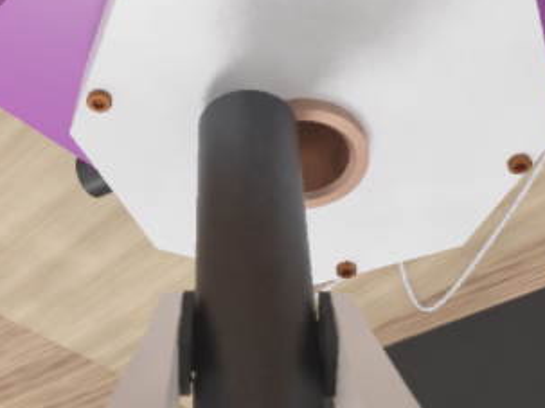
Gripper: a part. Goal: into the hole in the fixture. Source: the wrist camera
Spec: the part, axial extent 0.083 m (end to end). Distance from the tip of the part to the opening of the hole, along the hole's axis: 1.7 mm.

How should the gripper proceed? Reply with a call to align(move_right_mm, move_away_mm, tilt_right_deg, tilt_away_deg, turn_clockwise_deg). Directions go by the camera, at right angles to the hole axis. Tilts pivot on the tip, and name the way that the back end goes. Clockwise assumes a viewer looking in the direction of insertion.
align(12.3, 13.4, -1, -3, 0)
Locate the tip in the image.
[247, 126]
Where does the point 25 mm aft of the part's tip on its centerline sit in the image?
[250, 209]
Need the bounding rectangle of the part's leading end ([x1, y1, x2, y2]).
[198, 89, 296, 161]
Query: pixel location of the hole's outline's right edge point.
[350, 160]
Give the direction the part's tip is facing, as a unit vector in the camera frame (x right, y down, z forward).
[-0.03, -0.71, 0.70]
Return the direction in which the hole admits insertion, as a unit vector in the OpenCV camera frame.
[0.00, -0.67, 0.74]
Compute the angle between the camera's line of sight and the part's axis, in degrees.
43.6
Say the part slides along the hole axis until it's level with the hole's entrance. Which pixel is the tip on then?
[247, 122]
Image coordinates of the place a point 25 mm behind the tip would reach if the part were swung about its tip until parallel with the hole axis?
[248, 205]
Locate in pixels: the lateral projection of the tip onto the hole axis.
[301, 167]
